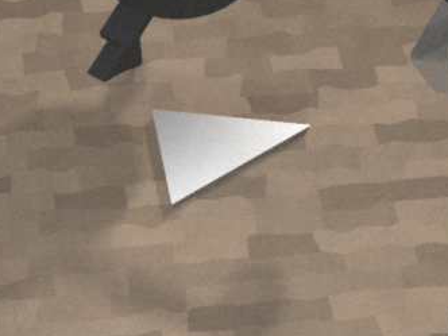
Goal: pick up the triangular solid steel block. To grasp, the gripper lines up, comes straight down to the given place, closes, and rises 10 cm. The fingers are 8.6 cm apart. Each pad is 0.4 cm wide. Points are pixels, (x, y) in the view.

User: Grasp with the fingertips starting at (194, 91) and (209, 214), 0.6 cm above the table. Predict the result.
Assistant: It's held firmly, and lifts cleanly.
